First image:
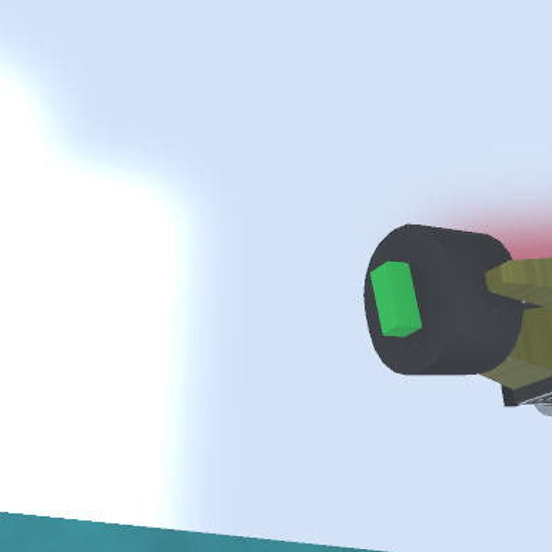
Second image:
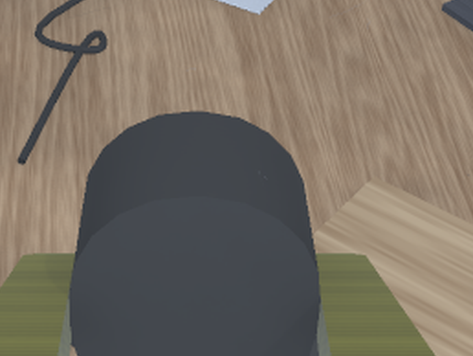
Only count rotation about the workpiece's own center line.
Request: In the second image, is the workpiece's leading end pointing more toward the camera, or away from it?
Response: Away
